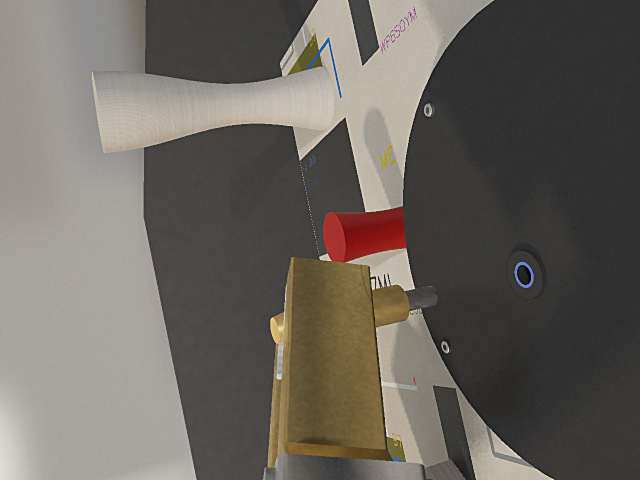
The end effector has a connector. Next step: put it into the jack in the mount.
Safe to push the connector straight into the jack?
Yes. It's lined up and straight, so push it straight in.

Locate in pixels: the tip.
(434, 295)

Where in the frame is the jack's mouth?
(524, 274)

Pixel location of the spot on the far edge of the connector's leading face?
(430, 295)

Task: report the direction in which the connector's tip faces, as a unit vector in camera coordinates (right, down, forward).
[0.91, -0.15, 0.39]

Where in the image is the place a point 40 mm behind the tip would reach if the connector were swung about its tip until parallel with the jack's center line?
(297, 324)

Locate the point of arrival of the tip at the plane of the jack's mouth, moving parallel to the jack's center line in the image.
(524, 275)

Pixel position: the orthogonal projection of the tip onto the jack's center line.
(433, 294)
